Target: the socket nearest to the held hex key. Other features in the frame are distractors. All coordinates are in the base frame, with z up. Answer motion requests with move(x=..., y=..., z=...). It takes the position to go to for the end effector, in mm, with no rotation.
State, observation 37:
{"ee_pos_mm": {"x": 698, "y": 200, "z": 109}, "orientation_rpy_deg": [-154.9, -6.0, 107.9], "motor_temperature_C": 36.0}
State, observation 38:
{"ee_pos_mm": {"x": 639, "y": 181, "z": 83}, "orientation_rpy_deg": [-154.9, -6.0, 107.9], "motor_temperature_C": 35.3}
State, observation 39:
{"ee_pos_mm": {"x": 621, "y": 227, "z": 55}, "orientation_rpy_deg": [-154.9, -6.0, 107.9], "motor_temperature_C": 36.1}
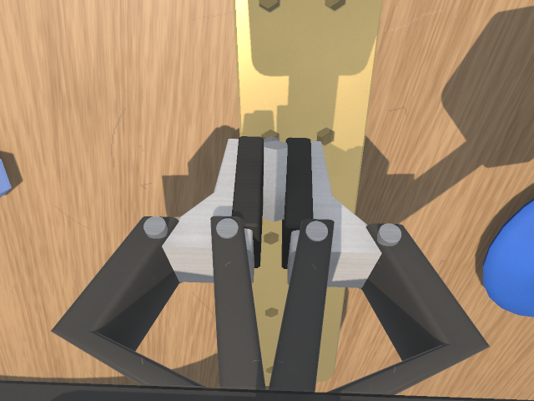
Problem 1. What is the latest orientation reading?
[-154.9, -6.0, 107.9]

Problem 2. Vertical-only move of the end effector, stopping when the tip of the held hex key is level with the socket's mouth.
move(x=621, y=227, z=52)
